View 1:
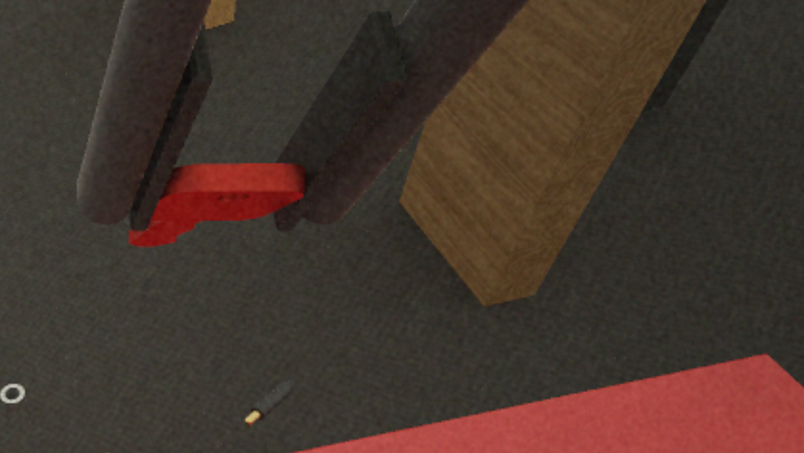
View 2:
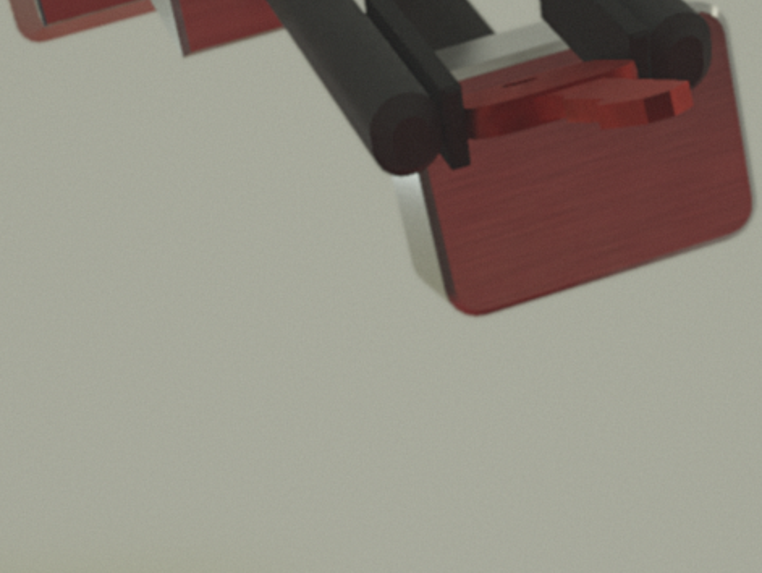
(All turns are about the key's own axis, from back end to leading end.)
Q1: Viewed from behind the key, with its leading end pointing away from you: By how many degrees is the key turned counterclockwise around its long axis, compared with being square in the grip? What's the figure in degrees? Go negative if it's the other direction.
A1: 0

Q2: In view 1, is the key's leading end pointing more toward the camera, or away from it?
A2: away
